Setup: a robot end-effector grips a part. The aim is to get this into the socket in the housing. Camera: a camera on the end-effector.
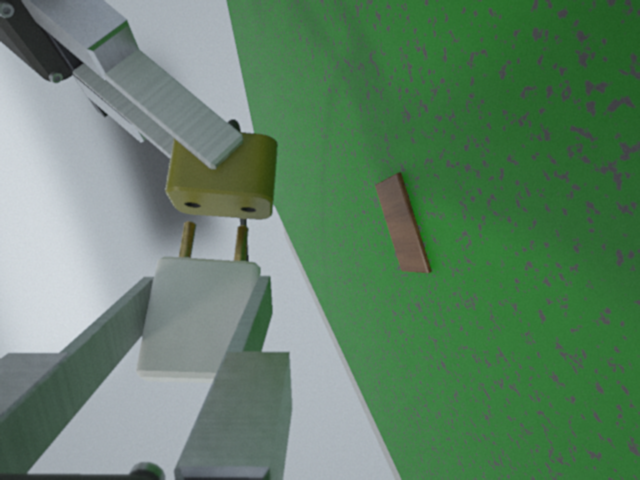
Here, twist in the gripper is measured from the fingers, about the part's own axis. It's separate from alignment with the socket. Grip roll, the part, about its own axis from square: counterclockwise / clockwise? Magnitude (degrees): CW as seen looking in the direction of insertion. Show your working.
Across its tip, its midline runs from [184, 222] to [248, 227]
Square in the fingers, that would run from [185, 225] to [248, 224]
So it's rolled about 10° clockwise
Final answer: 10° clockwise
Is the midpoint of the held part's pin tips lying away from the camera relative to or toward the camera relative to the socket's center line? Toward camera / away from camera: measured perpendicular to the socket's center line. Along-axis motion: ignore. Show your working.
Tip at [217, 225], socket at [220, 207]
Gap along the axis ≈ 3.2 mm
Pushed straight in, it lands at [218, 216]
Its miss has a component of 9.7 px away from the camera
Scale that way ≈ 0.9 px/mm
Offset = 9.7 / 0.9 = 10.8 mm
Final answer: away
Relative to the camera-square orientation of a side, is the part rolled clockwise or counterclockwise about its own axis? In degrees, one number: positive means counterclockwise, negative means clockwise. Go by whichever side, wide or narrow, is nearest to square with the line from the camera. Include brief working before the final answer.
Across its tip, its midline runs from [184, 222] to [248, 227]
Square to the camera, that would run from [184, 220] to [248, 229]
So it's rolled about 8° counterclockwise
Final answer: 8
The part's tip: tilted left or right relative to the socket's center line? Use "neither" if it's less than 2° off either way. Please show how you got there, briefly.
Tip at [217, 225]
50 mm back along its center line: [198, 365]
If it were straight, that would be at [200, 367]
The difference has a component of 2.2 px left
At about 3.18 px/mm, that's 2.2 / 3.18 = 0.7 mm
Its rear end leans asin(0.7 / 50) = 1° that way, so its tip points right
Final answer: neither
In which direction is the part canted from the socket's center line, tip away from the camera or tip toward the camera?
away
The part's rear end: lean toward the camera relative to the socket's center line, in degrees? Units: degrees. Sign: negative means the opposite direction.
10
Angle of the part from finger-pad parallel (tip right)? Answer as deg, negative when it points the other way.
0
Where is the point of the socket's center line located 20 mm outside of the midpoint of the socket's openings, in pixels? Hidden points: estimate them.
[214, 263]
